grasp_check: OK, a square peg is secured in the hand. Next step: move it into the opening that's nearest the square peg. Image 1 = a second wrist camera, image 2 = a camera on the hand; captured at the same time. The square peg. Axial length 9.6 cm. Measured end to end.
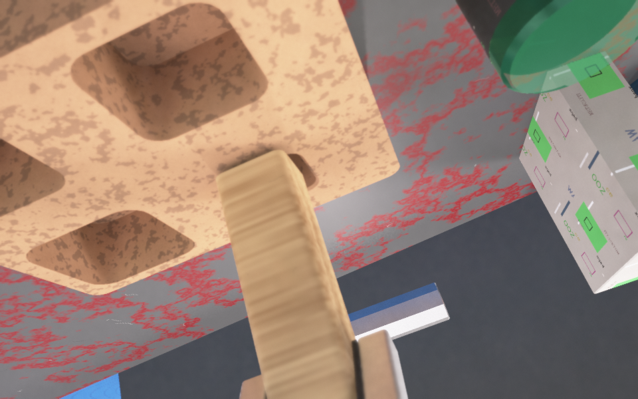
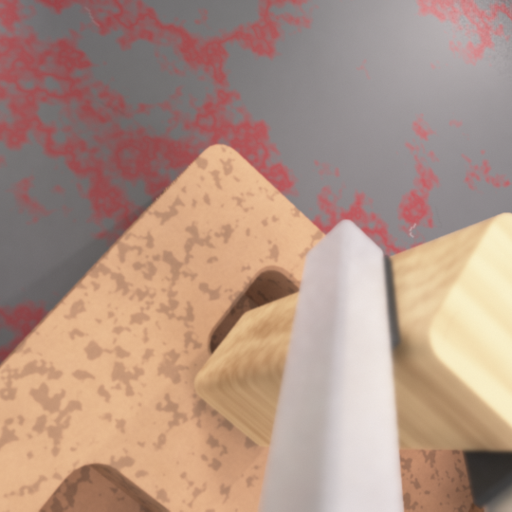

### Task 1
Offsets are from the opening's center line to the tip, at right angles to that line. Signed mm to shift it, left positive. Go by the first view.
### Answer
-3.6 mm
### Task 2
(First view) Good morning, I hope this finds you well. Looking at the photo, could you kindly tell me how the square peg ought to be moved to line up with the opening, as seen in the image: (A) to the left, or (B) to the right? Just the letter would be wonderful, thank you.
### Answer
B
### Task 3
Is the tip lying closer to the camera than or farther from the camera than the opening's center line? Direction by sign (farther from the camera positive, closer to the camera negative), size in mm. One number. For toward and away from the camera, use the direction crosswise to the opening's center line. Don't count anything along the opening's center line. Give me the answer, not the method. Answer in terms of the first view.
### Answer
-11.0
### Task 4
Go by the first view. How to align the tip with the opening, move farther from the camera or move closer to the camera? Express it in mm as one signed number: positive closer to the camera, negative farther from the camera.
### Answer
-11.0
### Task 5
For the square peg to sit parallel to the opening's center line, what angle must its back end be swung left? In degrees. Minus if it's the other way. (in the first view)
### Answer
0
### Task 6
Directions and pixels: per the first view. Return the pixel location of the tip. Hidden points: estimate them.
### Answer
(261, 178)
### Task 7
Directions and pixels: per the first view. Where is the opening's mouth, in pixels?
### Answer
(273, 184)
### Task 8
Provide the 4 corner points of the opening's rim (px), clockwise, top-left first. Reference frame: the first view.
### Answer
(220, 183), (295, 151), (320, 184), (253, 212)
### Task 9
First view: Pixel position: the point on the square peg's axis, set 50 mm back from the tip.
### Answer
(299, 313)
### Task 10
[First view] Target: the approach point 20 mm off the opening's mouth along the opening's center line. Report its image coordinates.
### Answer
(287, 231)
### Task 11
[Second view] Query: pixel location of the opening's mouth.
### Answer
(280, 339)
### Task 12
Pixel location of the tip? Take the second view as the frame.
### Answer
(259, 377)
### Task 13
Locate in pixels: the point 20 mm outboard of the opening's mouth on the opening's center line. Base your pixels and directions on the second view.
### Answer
(315, 330)
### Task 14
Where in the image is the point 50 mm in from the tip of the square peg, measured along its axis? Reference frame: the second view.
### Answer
(361, 358)
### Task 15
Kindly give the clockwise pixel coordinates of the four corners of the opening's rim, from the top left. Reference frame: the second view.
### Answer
(270, 260), (350, 332), (289, 422), (202, 347)
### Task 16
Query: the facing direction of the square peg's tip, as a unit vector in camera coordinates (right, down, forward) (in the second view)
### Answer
[-0.49, 0.23, 0.84]
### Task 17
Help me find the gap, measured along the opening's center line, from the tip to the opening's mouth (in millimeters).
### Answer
2.6 mm
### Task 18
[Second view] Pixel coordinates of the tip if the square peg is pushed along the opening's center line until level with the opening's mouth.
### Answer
(255, 377)
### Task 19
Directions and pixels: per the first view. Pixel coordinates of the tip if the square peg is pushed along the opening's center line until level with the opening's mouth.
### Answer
(259, 171)
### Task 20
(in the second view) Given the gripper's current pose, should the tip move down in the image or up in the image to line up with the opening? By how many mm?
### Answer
Up, 7.8 mm
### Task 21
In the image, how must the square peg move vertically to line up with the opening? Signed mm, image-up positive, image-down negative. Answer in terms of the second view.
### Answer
+7.8 mm
